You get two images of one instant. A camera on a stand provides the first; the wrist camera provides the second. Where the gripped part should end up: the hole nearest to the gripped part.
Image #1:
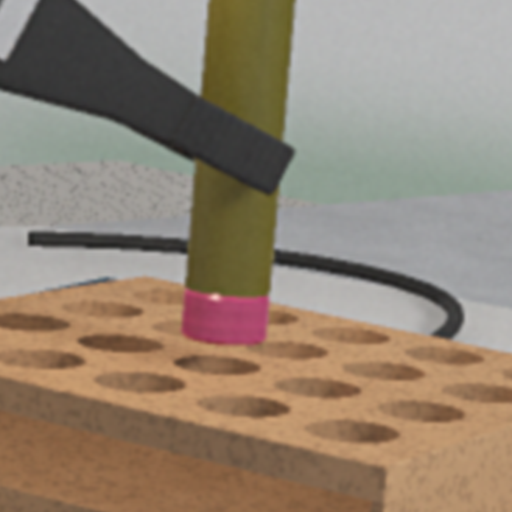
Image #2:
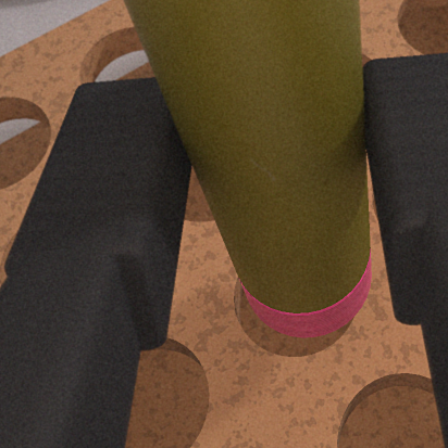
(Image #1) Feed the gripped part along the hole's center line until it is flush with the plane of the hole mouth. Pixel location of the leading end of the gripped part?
x=221, y=367
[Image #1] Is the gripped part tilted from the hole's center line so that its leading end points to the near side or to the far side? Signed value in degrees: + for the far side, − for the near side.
-2
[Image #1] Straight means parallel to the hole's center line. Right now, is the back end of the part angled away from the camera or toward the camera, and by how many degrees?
Away from the camera, 2 degrees
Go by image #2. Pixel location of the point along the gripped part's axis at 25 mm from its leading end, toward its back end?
x=291, y=200
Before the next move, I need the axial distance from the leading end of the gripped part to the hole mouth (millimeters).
7 mm
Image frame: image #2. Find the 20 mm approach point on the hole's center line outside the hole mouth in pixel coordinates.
x=286, y=242
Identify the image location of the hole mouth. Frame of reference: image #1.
x=217, y=365
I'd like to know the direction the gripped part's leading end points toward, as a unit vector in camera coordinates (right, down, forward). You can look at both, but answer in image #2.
[0.05, 0.58, 0.82]
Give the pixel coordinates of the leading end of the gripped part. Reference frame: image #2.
x=308, y=276
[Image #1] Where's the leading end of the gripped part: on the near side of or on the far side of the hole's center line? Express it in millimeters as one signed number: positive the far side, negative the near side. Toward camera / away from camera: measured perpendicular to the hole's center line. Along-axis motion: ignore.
-2
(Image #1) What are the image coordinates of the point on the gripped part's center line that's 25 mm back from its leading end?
x=232, y=230
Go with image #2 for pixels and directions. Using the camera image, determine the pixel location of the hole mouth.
x=296, y=293
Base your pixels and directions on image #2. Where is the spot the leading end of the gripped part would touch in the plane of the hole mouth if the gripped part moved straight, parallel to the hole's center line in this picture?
x=310, y=291
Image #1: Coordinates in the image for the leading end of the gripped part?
x=223, y=338
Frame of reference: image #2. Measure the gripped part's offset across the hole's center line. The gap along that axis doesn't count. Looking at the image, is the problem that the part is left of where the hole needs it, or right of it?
It's right of it.
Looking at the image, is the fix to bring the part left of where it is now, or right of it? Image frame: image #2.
The fix is to bring it left.
